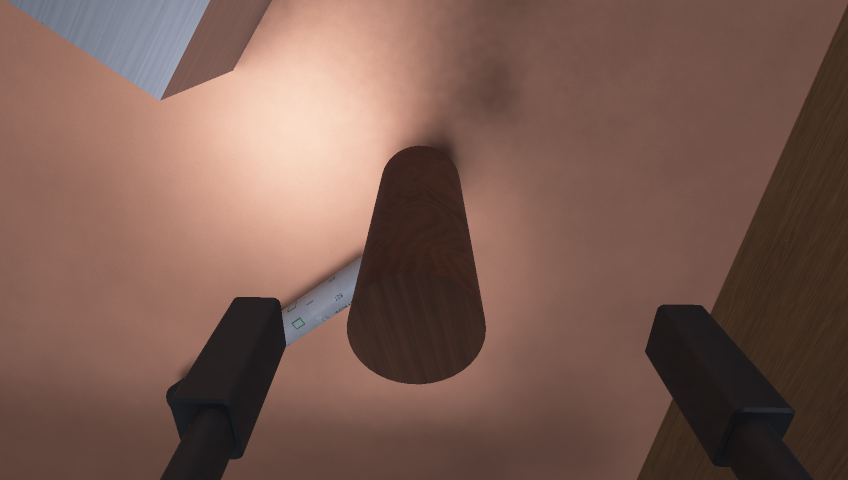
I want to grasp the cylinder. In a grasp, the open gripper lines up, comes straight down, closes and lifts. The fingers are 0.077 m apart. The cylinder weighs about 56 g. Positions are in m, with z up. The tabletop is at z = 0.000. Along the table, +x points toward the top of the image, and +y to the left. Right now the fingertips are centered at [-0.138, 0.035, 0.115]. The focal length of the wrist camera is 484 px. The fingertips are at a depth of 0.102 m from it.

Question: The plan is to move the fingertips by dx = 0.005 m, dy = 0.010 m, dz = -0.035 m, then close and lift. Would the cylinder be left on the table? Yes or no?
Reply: Yes
